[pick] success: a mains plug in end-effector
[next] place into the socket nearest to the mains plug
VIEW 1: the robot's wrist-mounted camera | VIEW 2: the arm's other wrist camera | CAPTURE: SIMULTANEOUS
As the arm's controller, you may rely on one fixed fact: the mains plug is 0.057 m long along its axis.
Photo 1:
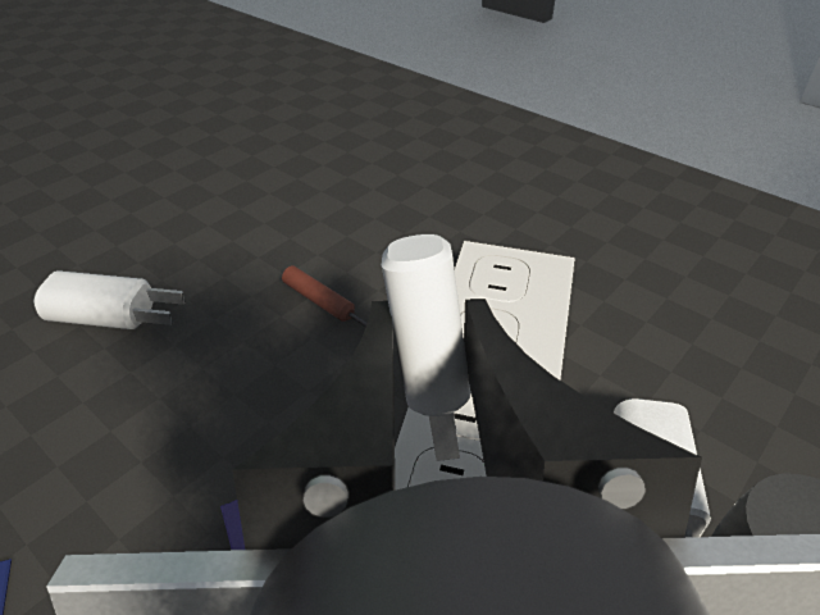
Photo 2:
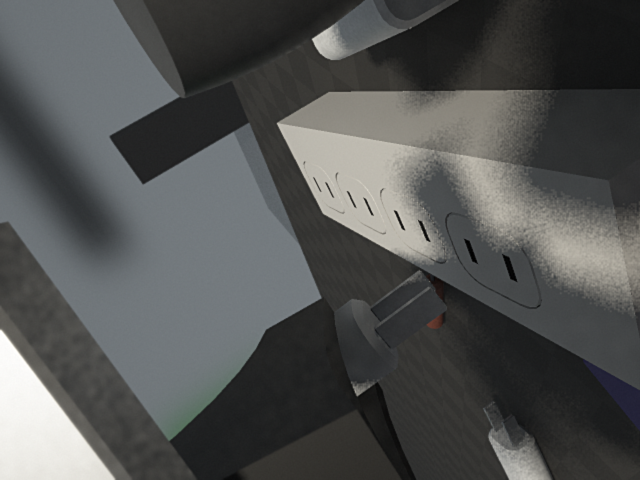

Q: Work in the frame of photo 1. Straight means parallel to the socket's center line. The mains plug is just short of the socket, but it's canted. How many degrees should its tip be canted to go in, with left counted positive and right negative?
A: +10.8°
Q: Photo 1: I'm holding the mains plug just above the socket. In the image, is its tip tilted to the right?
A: Yes
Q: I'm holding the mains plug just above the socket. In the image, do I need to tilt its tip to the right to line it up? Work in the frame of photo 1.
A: No
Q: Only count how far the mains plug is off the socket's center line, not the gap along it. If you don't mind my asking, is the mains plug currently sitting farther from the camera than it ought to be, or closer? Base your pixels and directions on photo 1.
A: farther
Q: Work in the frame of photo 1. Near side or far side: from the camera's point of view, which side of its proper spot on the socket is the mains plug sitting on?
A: Far side
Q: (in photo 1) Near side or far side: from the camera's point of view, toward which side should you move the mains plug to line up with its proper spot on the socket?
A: Near side
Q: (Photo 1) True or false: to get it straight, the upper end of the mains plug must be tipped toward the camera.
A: True
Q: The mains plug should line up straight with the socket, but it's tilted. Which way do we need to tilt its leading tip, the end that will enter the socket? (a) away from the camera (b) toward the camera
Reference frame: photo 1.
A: a
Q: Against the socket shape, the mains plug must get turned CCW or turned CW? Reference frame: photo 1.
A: CW
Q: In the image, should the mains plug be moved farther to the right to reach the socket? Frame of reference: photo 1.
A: Yes
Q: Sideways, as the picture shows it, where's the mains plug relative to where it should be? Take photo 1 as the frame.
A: Too far left
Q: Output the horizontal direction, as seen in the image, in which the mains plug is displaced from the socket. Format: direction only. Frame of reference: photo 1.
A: left
